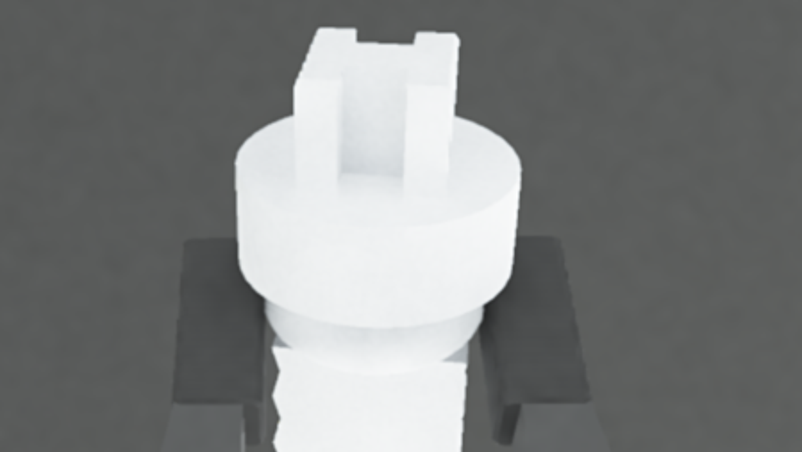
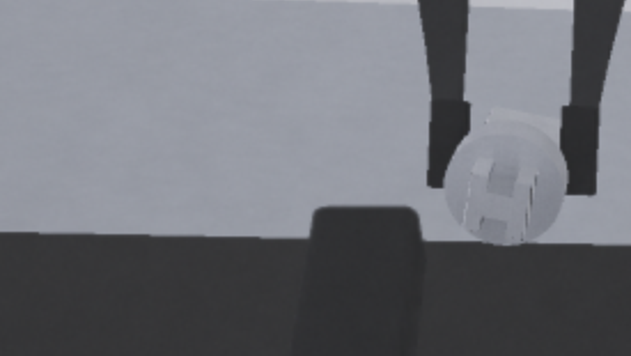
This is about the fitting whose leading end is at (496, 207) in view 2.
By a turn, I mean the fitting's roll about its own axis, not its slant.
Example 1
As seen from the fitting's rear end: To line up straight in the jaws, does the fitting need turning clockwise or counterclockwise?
Clockwise
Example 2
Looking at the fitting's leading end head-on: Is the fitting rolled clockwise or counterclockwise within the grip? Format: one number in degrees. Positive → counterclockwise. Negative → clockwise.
-9.2
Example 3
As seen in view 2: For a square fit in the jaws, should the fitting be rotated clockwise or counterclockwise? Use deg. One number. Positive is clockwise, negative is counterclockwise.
-9.2
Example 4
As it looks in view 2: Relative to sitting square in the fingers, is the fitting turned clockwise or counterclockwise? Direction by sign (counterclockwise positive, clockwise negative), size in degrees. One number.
-9.2
